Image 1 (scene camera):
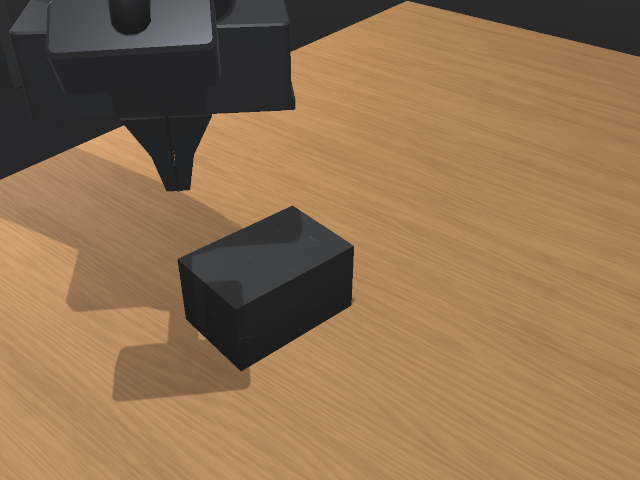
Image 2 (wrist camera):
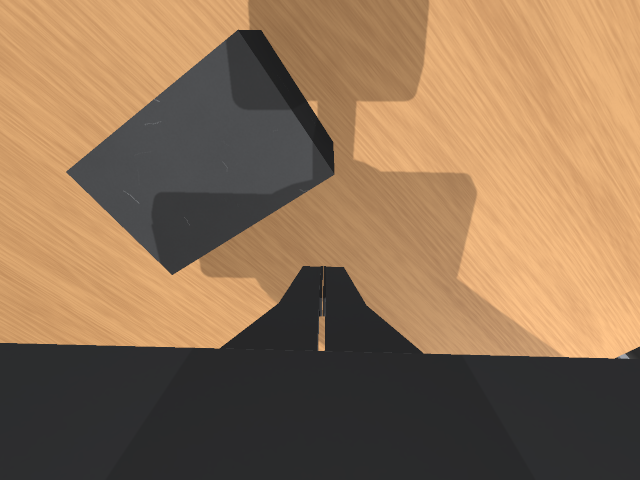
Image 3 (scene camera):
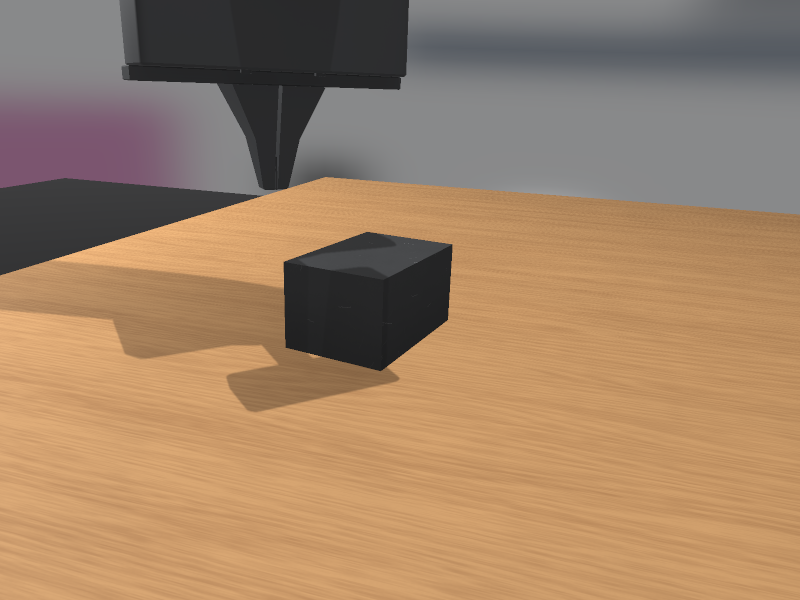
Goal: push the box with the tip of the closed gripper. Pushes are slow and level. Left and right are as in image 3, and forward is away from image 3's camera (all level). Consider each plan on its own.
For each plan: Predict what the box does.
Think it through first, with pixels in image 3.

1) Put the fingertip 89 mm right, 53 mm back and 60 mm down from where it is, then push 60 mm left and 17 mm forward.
Center of mass: (373, 293)
Path: (455, 350) to (324, 331)
Looking along the push, its line passes 43 mm left of the center of mass.
Pushing on the left turns it clockwise.
Answer: It slides, and turns clockwise by about 35° (seen from above).

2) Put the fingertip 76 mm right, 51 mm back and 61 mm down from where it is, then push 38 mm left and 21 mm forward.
Center of mass: (373, 293)
Path: (426, 349) to (346, 329)
Looking along the push, its line passes 35 mm left of the center of mass.
Pushing on the left turns it clockwise.
Answer: It slides, and turns clockwise by about 30° (seen from above).

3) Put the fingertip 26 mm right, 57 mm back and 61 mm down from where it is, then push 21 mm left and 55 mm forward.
Center of mass: (373, 293)
Path: (312, 350) to (285, 307)
Looking along the push, its line passes 44 mm left of the center of mass.
Pushing on the left turns it clockwise.
Answer: It slides, and turns clockwise by about 35° (seen from above).

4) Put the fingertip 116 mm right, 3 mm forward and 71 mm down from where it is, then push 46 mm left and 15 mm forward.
Center of mass: (373, 293)
Path: (497, 329) to (411, 317)
Looking along the push, its line passes 20 mm right of the center of mass.
Pushing on the right turns it counterclockwise.
Answer: It slides, and turns counterclockwise by about 30° (seen from above).

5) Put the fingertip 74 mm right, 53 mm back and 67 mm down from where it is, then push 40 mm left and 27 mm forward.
Center of mass: (373, 293)
Path: (420, 364) to (337, 338)
Looking along the push, its line passes 34 mm left of the center of mass.
Pushing on the left turns it clockwise.
Answer: It slides, and turns clockwise by about 35° (seen from above).

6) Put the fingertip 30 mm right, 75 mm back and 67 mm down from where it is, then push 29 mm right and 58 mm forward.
Center of mass: (373, 293)
Path: (317, 382) to (390, 333)
Looking along the push, its line passes 18 mm right of the center of mass.
Pushing on the right turns it counterclockwise.
Answer: It slides, and turns counterclockwise by about 30° (seen from above).
